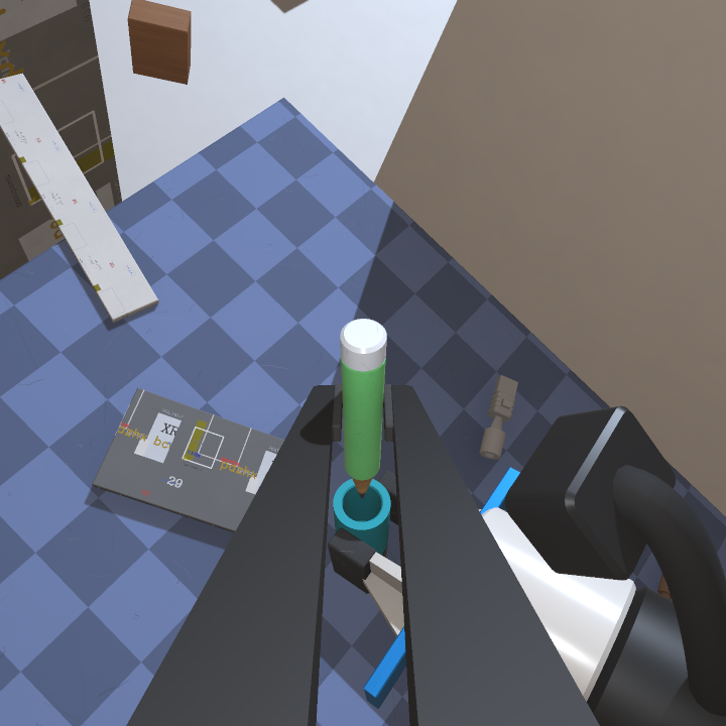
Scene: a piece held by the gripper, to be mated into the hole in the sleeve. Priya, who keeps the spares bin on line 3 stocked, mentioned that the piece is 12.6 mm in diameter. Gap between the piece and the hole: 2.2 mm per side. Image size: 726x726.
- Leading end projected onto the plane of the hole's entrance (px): [362, 523]
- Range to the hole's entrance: 26.9 cm
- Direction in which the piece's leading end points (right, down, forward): [-0.01, 0.63, 0.78]
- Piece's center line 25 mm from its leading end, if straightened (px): [362, 464]
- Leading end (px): [362, 496]
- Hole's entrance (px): [361, 502]
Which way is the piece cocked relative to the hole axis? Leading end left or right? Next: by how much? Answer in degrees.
0.3° left
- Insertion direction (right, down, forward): [0.00, 0.63, 0.78]
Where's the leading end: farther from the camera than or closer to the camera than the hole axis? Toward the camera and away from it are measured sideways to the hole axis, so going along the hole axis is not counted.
Closer
